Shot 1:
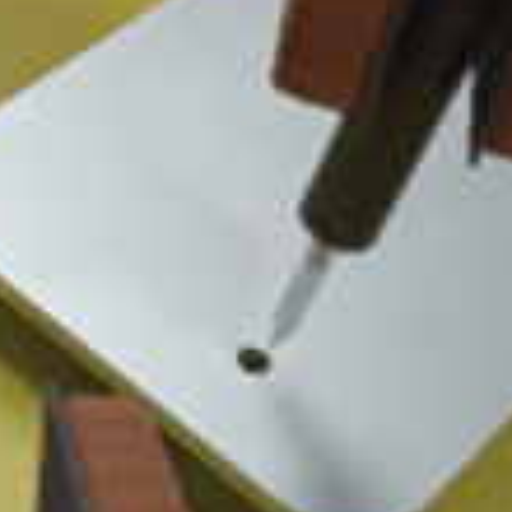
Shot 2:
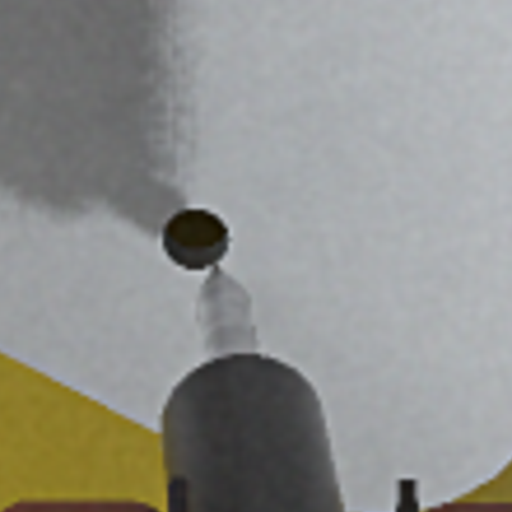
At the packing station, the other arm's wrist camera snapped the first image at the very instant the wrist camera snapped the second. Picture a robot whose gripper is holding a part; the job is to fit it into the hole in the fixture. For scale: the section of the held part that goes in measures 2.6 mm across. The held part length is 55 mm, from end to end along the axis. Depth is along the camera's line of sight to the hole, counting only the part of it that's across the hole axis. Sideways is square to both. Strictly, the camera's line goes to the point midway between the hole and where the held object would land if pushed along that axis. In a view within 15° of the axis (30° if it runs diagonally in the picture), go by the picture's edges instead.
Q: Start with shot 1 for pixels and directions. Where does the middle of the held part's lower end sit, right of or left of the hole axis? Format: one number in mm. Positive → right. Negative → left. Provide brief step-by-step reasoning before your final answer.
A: Tip at (272, 347), hole at (253, 360)
Gap along the axis ≈ 2.7 mm
Pushed straight in, it lands at (264, 366)
Its miss has a component of 12.4 px right
Scale that way ≈ 11.45 px/mm
Offset = 12.4 / 11.45 = 1.1 mm
So: 1.1
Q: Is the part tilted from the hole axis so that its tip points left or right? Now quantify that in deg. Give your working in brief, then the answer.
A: Tip at (272, 347)
30 mm back along its center line: (399, 102)
If it were straight, that would be at (366, 93)
The difference has a component of 33.3 px right
At about 13.41 px/mm, that's 33.3 / 13.41 = 2.5 mm
Its back end leans asin(2.5 / 30) = 5° that way, so its tip points left
So: left, 5°
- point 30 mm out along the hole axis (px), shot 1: (344, 112)
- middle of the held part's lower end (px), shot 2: (216, 269)
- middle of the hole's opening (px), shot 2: (195, 239)
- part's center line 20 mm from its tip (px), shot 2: (248, 463)
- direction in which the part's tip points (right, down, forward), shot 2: [-0.11, -0.45, 0.89]
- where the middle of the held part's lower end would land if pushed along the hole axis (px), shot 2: (217, 246)
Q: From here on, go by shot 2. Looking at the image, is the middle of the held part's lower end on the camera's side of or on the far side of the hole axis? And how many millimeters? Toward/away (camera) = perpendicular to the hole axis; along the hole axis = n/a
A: far side, 0.3 mm
